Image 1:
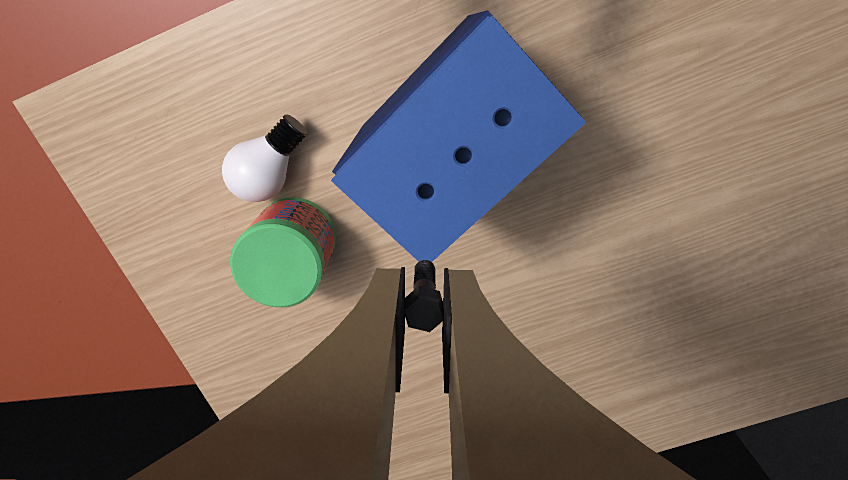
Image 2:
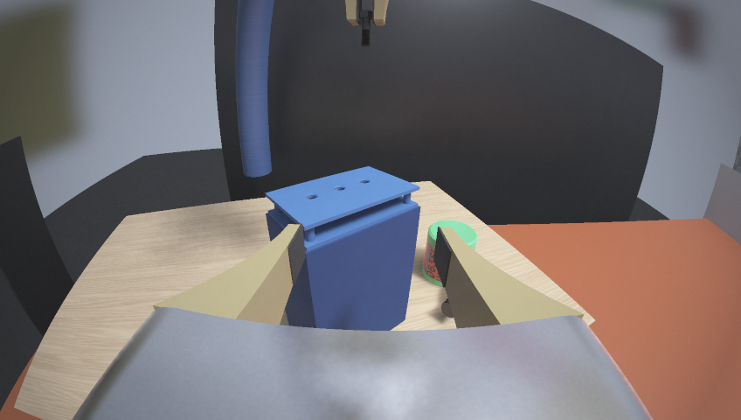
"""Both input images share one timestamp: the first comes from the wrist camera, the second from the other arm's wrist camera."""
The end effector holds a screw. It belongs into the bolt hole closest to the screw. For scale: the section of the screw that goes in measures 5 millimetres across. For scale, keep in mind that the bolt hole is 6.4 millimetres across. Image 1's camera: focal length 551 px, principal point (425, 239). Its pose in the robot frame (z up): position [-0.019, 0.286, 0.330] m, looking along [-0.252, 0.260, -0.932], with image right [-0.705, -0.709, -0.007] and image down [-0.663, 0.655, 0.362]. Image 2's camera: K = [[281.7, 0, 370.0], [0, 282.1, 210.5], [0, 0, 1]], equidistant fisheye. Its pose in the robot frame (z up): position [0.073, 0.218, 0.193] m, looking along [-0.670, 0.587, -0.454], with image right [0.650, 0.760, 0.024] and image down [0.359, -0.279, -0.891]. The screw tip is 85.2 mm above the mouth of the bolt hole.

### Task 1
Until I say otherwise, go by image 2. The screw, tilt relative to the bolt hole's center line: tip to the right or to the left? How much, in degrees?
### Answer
0 degrees
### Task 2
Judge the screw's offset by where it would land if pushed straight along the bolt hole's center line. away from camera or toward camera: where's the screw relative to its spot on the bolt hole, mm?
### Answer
toward camera, 6.2 mm
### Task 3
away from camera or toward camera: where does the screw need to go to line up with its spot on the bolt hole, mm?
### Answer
away from camera, 6.2 mm
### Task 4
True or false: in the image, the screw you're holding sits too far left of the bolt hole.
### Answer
True
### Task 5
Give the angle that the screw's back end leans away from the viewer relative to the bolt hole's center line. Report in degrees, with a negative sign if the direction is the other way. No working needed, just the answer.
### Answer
1
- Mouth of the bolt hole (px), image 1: (425, 192)
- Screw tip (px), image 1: (424, 268)
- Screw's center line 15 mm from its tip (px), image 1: (424, 299)
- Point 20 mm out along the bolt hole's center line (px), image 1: (425, 208)
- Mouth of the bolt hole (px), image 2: (364, 180)
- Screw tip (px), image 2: (365, 46)
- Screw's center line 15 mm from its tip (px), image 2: (366, 21)
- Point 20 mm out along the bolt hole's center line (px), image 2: (364, 151)
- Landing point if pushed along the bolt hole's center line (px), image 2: (362, 184)
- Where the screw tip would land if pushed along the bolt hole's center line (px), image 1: (426, 176)
